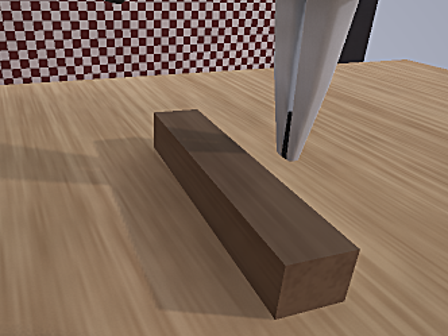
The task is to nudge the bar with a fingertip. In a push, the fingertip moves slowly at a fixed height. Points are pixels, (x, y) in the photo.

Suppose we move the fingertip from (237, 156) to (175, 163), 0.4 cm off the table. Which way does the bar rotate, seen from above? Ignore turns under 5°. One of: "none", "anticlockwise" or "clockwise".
anticlockwise
